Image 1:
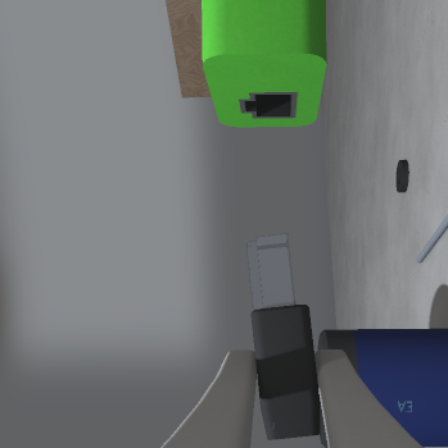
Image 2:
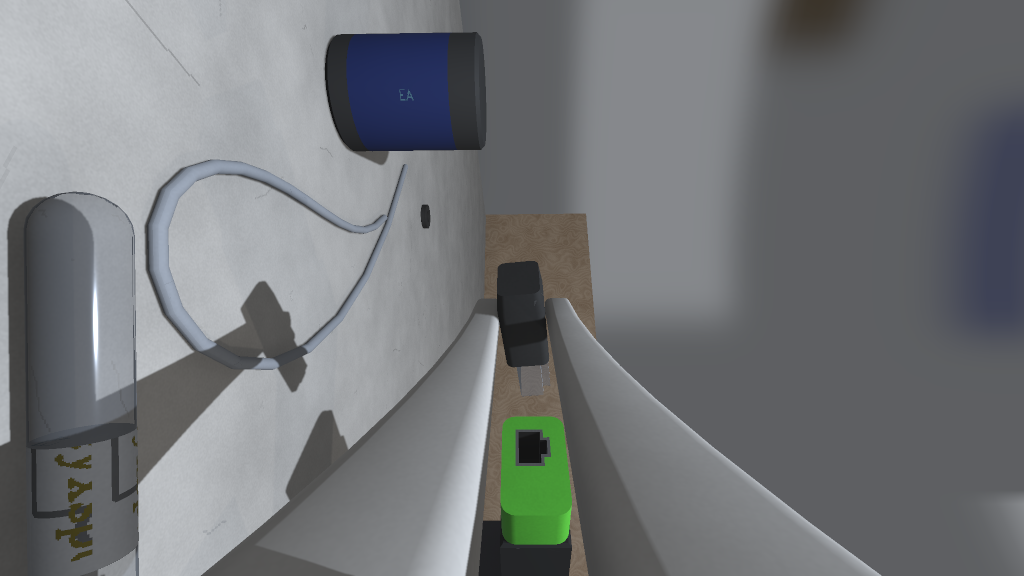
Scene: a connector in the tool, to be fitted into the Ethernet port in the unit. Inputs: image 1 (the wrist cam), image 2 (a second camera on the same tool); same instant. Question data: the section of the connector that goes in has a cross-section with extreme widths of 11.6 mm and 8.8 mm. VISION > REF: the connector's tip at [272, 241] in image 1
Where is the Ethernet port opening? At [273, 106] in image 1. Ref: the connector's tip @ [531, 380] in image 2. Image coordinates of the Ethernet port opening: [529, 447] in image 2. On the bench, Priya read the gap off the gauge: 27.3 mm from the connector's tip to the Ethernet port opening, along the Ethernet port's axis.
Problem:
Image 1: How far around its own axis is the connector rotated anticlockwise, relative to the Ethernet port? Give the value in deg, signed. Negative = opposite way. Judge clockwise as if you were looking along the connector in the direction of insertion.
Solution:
0

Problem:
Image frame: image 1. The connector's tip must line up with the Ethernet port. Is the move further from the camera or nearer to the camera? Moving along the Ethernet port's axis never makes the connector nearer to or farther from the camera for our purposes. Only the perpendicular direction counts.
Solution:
nearer

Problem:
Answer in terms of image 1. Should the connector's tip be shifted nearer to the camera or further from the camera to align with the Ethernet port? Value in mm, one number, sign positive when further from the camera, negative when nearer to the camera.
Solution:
-3.5

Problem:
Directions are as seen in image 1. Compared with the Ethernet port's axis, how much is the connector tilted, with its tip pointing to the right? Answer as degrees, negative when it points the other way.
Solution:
-6

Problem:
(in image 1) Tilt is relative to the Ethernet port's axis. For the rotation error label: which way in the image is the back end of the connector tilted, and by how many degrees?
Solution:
Right, 6°

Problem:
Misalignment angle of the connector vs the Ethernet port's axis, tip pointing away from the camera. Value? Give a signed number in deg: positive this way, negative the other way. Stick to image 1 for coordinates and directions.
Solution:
7

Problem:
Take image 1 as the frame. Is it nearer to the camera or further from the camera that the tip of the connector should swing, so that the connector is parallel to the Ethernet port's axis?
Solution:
nearer
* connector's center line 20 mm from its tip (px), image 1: [282, 334]
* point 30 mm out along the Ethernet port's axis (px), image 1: [274, 252]
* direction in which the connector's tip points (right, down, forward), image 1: [-0.11, -0.99, 0.10]
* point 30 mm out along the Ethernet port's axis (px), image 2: [530, 382]
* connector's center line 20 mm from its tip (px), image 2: [525, 335]
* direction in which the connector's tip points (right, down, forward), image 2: [0.11, 0.75, 0.65]
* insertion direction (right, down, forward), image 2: [0.01, 0.83, 0.55]
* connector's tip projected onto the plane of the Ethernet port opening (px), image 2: [531, 438]
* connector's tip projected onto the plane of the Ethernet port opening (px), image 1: [271, 112]
